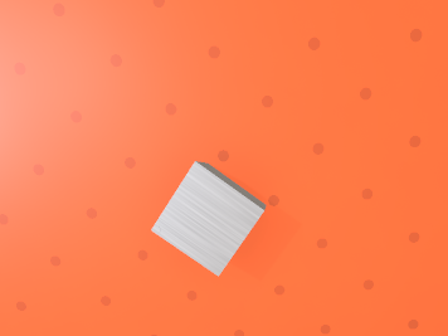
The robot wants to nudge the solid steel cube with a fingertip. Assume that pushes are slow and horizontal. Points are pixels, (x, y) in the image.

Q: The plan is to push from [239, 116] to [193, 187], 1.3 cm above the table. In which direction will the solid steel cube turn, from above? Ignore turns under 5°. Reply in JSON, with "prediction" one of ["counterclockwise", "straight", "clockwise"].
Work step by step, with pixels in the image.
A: In the image, it goes mostly down.
The center of mass is at [212, 216].
The push's line passes left of the center of mass.
Pushing down, left of the center of mass, turns it counterclockwise.
Answer: {"prediction": "counterclockwise"}
